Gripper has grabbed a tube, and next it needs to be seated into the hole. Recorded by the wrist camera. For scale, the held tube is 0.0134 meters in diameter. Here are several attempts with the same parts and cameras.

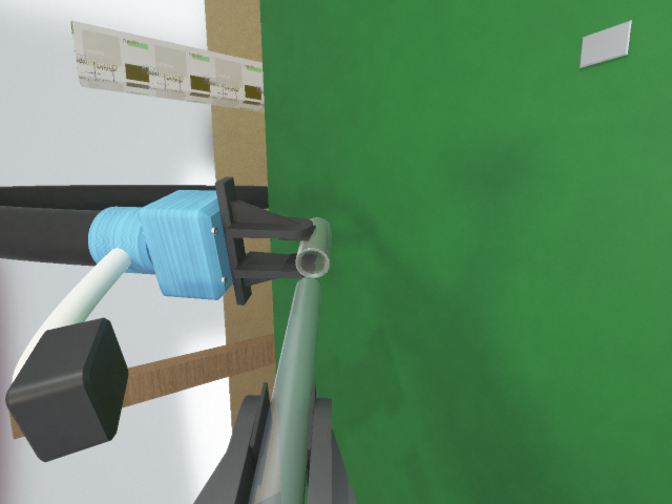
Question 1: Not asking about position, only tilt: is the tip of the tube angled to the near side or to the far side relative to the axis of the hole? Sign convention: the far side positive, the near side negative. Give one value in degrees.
0
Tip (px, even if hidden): (309, 287)
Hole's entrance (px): (312, 263)
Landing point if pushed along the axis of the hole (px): (312, 263)

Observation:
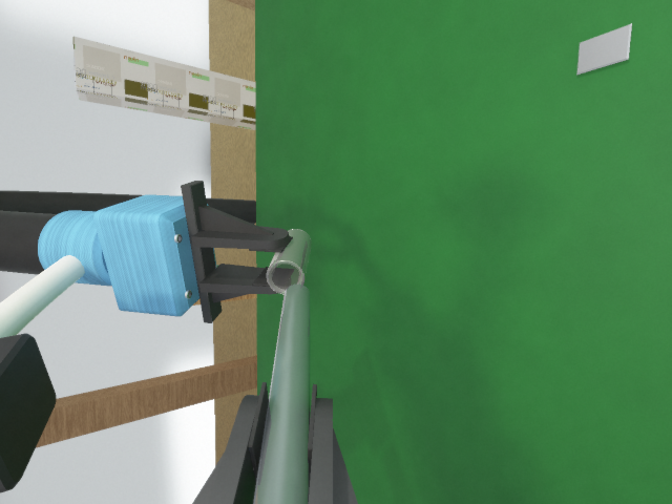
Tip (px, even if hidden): (297, 294)
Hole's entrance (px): (285, 278)
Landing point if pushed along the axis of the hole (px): (298, 290)

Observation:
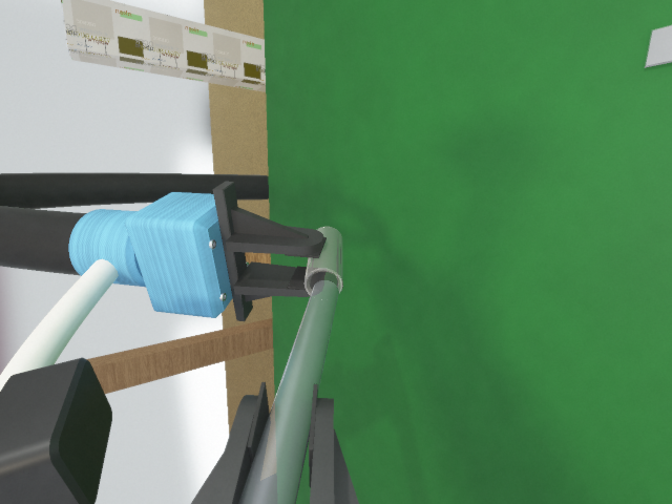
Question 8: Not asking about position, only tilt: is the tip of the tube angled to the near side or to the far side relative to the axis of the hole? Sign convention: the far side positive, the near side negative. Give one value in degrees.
+4
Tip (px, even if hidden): (326, 290)
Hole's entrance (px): (323, 285)
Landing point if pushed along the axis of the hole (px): (326, 288)

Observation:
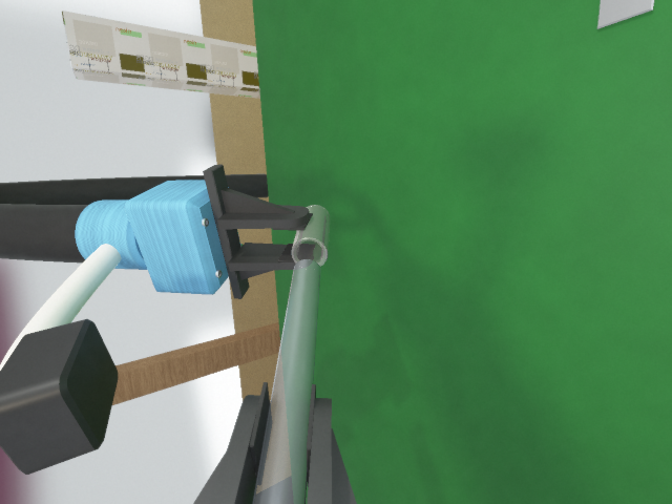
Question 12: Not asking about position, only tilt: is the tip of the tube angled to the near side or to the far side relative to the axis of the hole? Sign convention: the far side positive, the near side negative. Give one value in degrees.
-7
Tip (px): (307, 269)
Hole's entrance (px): (309, 254)
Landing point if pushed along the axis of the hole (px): (310, 250)

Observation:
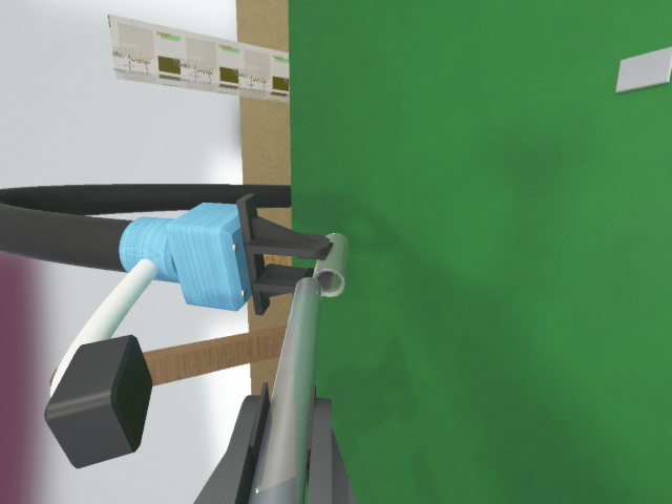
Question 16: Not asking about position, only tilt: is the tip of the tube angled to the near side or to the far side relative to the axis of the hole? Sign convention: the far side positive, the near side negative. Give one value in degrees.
+3
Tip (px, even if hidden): (309, 287)
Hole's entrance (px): (328, 283)
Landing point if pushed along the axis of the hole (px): (315, 264)

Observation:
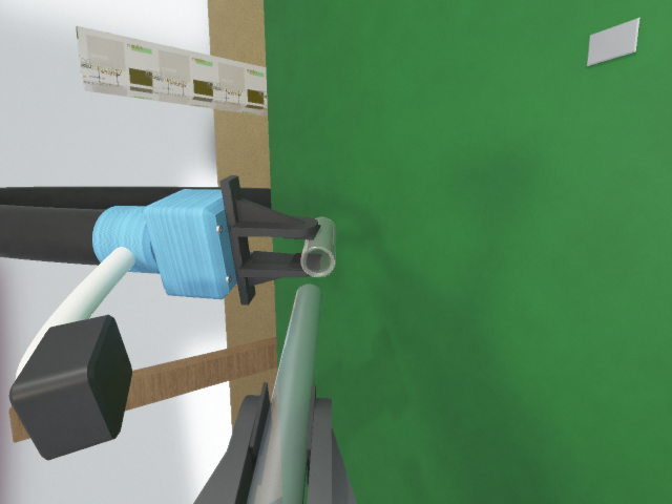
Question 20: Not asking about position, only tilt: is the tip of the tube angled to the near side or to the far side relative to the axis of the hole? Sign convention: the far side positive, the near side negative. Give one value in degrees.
+3
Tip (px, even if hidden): (309, 294)
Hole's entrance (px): (318, 262)
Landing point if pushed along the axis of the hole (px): (313, 271)

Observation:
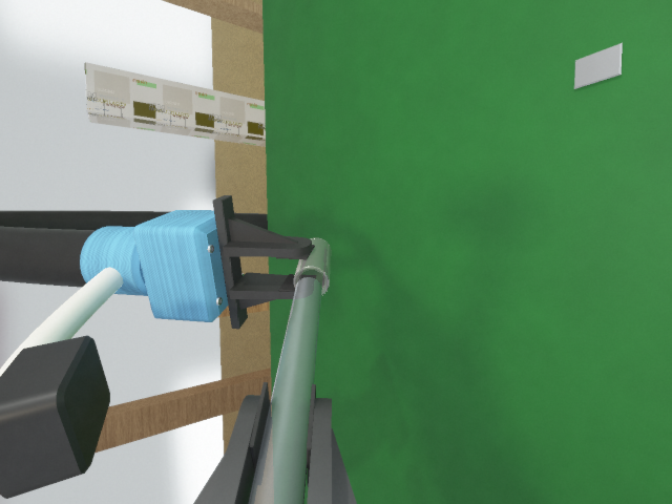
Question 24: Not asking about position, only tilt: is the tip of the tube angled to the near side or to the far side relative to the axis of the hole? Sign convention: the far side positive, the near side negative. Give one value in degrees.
-6
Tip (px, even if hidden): (309, 287)
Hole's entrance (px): (311, 283)
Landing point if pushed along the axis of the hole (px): (311, 275)

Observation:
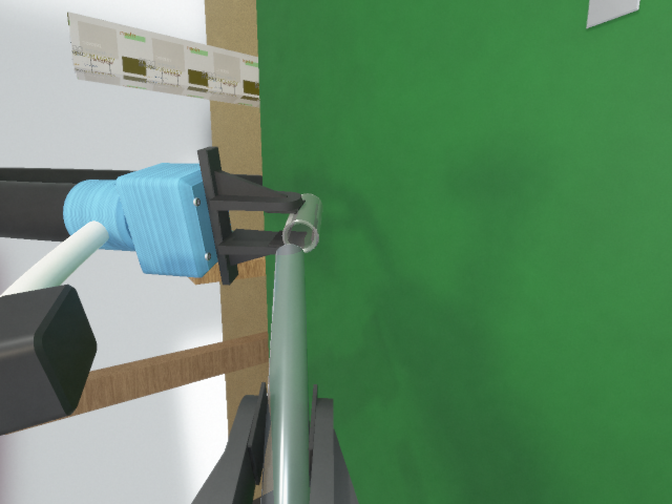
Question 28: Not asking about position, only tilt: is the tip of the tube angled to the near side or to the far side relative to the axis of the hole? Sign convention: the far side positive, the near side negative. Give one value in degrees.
-16
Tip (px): (290, 253)
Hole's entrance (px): (300, 237)
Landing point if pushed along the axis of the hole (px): (296, 232)
